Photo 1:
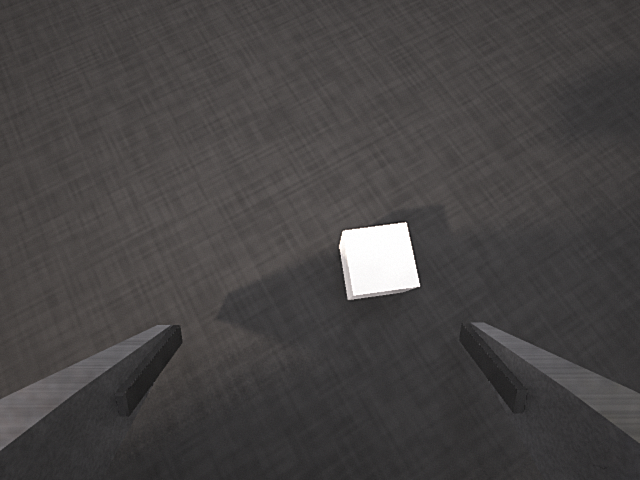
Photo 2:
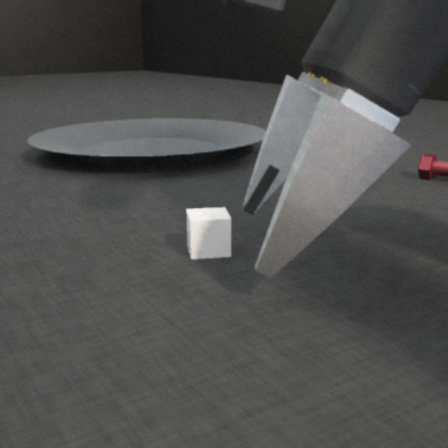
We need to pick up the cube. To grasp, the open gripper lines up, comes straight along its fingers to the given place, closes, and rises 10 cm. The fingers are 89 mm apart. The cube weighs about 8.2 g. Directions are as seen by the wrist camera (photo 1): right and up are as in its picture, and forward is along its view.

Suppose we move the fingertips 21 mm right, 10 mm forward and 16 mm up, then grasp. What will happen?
It's held firmly, and lifts cleanly.
